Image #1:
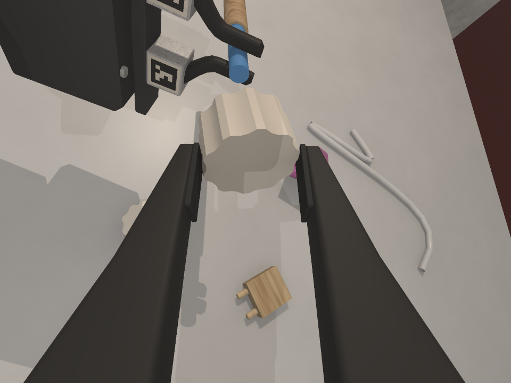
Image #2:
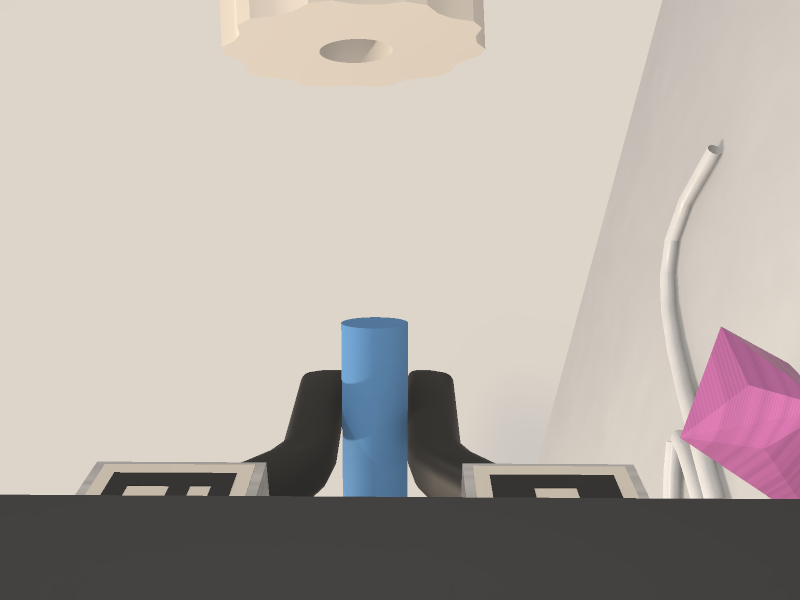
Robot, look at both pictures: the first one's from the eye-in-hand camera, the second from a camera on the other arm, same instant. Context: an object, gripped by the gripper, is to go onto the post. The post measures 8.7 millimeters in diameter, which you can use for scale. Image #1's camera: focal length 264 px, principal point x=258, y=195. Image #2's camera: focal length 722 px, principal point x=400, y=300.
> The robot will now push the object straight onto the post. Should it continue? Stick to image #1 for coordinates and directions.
No. Tilt the object's back end 7 degrees to the left, pivoting on its leading end. Move the object 2.2 mm further from the camera. Then guide it straight on.
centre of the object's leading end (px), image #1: x=242, y=126
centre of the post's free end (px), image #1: x=239, y=74
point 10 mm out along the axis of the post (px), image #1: x=240, y=89
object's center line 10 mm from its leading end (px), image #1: x=247, y=147
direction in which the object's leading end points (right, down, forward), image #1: [-0.20, -0.84, 0.51]
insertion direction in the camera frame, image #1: [-0.08, -0.85, 0.52]
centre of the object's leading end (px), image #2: x=356, y=51
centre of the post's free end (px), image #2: x=374, y=322
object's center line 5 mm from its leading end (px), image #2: x=354, y=10
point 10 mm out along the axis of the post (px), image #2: x=374, y=245
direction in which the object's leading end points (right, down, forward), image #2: [0.04, 1.00, 0.02]
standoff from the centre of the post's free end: 33.8 mm
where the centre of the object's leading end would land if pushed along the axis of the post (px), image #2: x=358, y=323
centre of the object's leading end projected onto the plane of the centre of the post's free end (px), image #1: x=238, y=69
